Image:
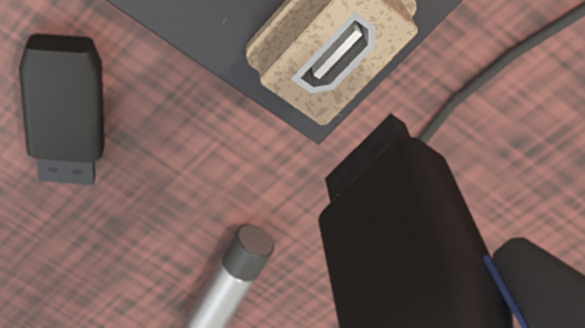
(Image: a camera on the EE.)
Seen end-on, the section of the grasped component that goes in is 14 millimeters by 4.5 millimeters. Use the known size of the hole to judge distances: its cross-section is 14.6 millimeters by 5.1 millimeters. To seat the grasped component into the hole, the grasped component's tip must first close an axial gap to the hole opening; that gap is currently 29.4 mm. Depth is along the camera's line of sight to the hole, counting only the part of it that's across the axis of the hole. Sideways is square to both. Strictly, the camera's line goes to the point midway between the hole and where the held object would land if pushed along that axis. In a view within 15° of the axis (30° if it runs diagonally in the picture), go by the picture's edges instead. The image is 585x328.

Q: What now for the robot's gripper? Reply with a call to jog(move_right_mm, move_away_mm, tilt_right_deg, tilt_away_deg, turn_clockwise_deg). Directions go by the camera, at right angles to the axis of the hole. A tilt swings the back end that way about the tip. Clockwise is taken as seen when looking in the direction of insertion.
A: jog(0.0, -0.1, 0, 0, 0)
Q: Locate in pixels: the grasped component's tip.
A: (368, 153)
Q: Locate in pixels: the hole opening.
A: (338, 57)
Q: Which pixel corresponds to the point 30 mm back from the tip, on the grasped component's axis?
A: (418, 307)
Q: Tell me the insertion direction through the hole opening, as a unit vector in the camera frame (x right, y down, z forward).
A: [0.03, -0.41, 0.91]
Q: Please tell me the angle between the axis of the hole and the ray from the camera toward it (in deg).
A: 29°
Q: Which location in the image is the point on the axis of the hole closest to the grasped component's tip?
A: (368, 152)
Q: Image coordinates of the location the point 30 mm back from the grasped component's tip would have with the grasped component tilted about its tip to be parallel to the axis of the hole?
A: (418, 308)
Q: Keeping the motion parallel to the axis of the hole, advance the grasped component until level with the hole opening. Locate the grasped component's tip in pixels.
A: (338, 57)
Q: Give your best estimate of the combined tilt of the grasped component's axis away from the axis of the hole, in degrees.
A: 0°
